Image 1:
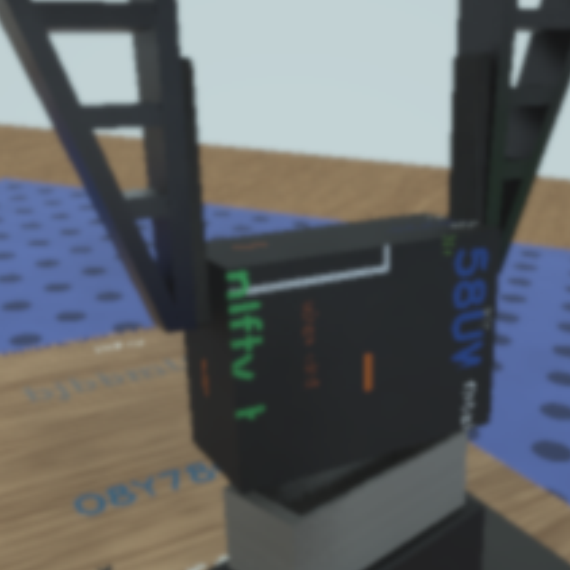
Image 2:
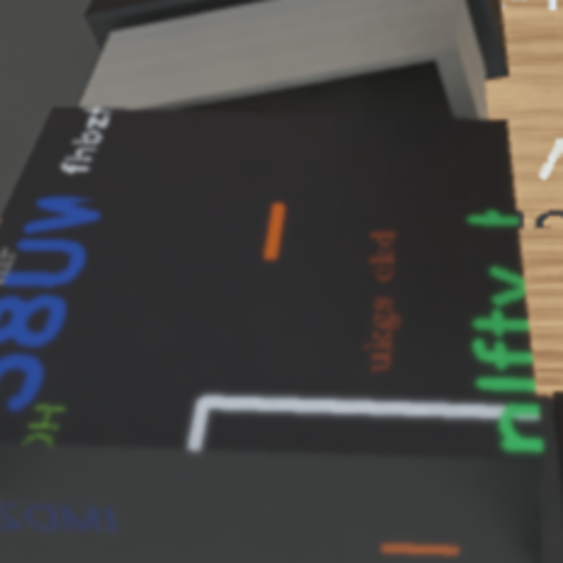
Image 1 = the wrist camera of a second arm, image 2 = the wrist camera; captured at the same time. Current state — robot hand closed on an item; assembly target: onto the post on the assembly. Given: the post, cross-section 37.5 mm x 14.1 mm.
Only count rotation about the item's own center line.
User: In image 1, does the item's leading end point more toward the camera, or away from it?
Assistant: away
